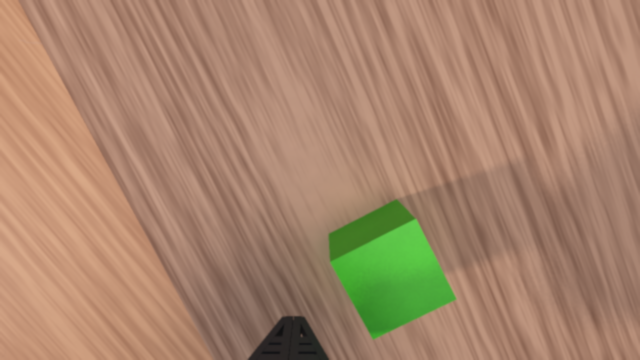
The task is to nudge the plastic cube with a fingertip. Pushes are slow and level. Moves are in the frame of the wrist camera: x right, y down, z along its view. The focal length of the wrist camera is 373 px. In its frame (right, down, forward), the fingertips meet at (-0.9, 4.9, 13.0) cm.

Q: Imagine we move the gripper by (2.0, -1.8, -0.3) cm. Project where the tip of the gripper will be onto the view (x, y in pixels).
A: (350, 271)

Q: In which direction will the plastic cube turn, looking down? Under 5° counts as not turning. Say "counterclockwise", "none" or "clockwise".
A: clockwise
